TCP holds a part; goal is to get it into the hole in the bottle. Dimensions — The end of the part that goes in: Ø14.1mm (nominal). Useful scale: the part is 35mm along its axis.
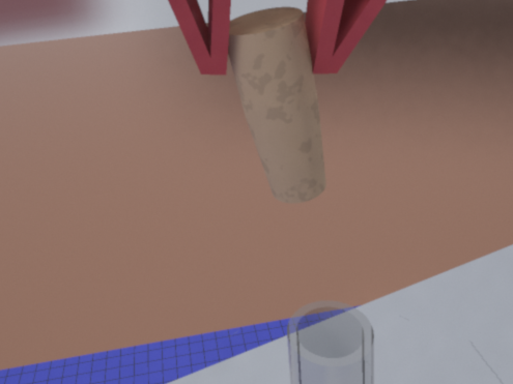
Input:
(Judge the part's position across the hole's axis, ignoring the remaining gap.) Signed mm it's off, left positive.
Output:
5 mm
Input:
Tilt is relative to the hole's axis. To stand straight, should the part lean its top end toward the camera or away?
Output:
away
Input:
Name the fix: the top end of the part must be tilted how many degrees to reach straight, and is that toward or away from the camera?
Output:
2 degrees away from the camera
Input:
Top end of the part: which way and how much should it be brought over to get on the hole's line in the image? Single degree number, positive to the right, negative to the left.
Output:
8°
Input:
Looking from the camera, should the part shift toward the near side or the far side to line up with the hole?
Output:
Far side
